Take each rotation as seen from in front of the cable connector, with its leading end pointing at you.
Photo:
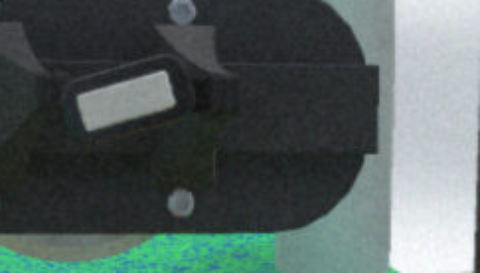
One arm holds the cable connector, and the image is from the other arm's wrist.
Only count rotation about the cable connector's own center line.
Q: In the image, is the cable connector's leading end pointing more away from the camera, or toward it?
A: Toward
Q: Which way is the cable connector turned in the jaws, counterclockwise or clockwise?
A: Counterclockwise
